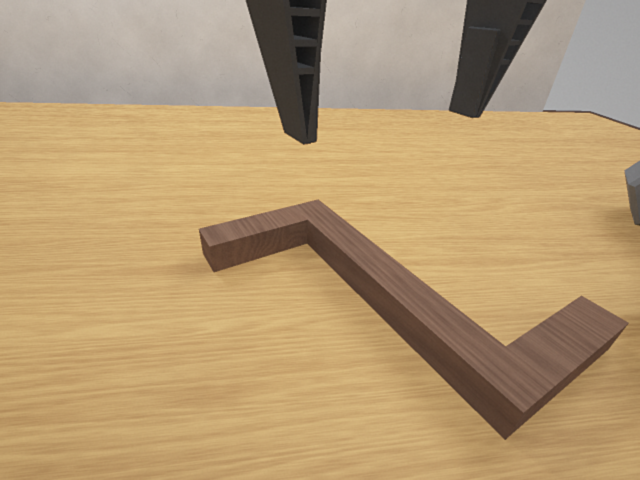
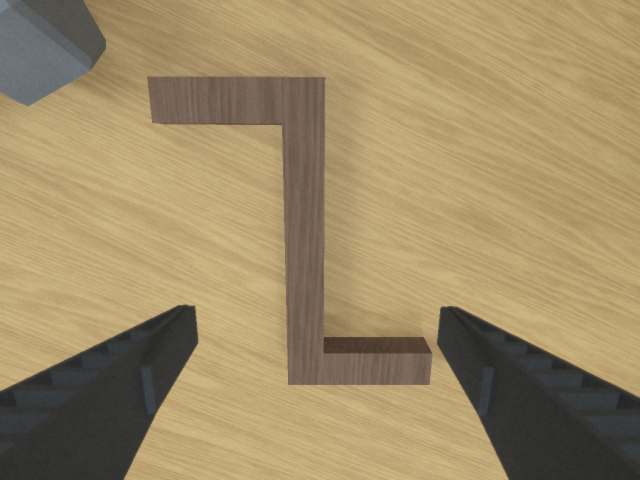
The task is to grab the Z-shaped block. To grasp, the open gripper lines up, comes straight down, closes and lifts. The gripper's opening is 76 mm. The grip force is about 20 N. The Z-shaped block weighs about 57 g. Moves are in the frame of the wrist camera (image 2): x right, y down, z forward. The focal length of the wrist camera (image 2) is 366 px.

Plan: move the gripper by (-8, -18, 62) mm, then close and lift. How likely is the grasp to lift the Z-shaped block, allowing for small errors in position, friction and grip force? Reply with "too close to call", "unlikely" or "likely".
unlikely
